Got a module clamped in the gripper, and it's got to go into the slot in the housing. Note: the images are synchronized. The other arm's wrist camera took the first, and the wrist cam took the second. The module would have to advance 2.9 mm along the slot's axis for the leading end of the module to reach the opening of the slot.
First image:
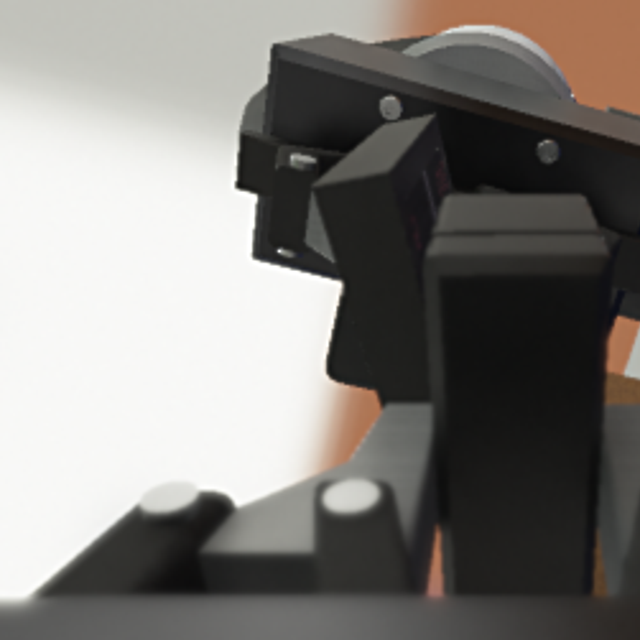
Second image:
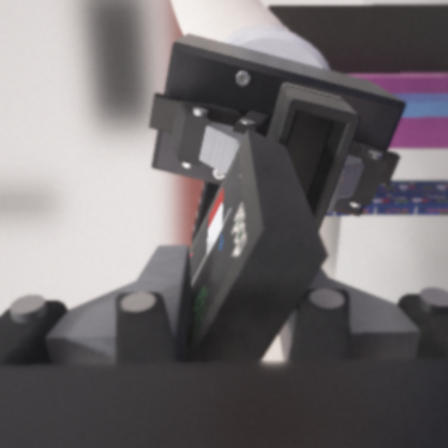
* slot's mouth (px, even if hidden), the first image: [514, 386]
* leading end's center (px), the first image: [396, 341]
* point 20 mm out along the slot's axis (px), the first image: [512, 328]
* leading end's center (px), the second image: [227, 215]
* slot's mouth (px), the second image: [293, 205]
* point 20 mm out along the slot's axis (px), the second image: [302, 243]
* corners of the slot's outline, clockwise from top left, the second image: [298, 112], [347, 124], [289, 284], [248, 275]
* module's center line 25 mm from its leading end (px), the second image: [227, 268]
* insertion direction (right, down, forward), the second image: [0.03, -0.44, 0.90]
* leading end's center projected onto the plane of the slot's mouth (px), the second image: [227, 210]
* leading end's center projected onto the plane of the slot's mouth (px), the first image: [394, 350]
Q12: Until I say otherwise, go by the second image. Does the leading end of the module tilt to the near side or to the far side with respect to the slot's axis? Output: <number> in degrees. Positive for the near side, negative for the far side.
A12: 1
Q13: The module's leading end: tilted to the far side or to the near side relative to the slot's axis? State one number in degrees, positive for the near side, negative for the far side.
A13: 1
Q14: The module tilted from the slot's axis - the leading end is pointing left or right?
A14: left
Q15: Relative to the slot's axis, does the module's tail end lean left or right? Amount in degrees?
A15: right, 2 degrees
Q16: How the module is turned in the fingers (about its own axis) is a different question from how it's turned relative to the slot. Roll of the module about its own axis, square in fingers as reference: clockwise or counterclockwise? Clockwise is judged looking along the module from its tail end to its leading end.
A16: clockwise
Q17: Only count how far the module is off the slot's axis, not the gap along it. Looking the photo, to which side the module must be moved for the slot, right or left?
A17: Right
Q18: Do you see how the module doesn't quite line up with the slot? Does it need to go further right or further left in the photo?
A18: It needs to go further right.
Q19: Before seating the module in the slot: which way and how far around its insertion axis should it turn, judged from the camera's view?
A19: counterclockwise 11°
